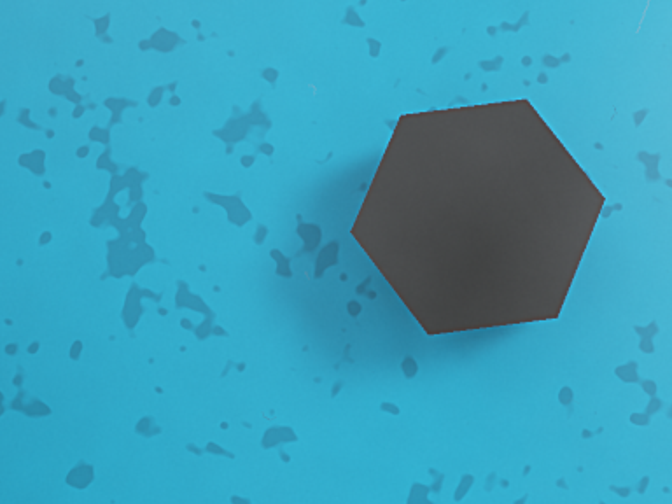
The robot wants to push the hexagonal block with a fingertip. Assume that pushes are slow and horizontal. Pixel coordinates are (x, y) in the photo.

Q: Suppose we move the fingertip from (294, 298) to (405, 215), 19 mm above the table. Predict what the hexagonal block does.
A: It slides, and turns clockwise by about 10° (seen from above).

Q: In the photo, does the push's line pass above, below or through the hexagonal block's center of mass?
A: Above it

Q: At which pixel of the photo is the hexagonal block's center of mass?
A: (477, 221)

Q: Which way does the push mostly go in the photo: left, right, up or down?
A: right
